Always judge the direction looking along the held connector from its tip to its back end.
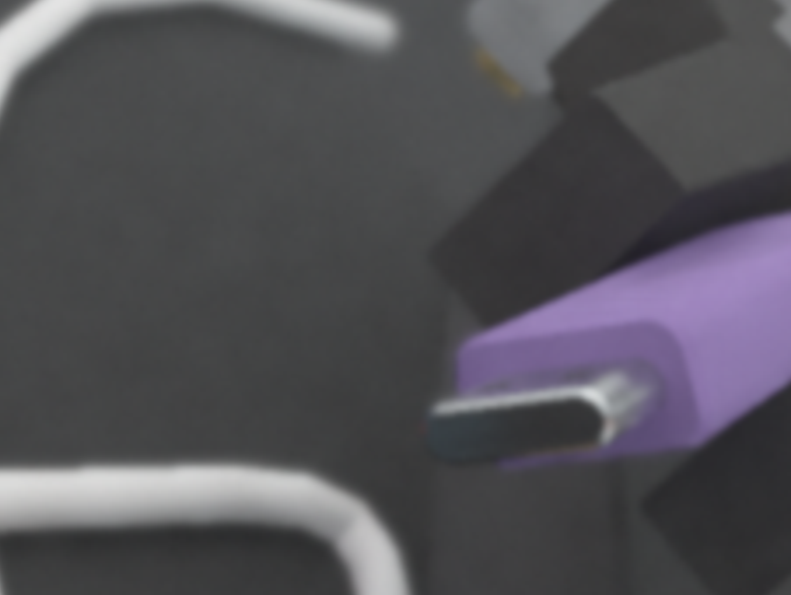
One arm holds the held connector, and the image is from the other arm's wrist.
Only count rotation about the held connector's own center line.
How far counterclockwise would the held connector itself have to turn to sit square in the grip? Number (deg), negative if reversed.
31
